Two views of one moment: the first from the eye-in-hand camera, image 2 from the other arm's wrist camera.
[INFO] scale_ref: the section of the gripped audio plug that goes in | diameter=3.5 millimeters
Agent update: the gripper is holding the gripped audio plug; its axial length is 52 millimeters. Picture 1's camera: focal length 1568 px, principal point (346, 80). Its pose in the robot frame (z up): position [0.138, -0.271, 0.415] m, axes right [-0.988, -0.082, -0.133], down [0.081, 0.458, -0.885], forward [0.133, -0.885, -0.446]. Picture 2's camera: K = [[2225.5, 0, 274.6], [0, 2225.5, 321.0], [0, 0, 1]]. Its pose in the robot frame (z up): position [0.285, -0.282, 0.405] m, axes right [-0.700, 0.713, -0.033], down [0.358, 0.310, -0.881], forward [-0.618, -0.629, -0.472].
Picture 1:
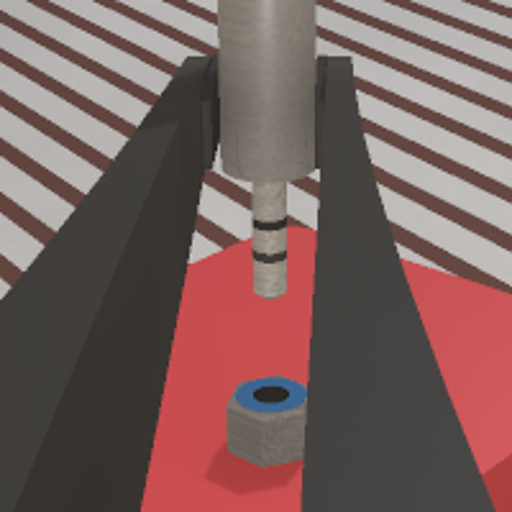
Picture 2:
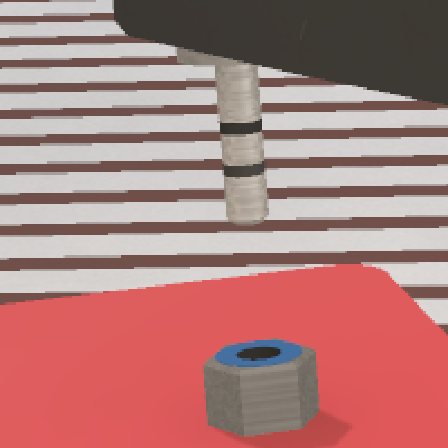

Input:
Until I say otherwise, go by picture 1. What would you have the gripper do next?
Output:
It's lined up and straight, so push it straight in.
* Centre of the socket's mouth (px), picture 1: (271, 394)
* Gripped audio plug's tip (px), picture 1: (270, 294)
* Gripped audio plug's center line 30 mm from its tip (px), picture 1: (267, 11)
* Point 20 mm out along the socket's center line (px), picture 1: (268, 217)
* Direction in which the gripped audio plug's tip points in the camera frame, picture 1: [0.00, 0.95, 0.30]
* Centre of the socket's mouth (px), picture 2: (258, 353)
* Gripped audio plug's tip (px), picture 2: (248, 221)
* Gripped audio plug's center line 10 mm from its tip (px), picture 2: (239, 103)
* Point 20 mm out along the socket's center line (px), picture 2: (240, 122)
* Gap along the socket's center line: 12 mm
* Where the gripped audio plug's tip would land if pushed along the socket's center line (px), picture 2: (258, 353)
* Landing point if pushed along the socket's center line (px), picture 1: (271, 394)
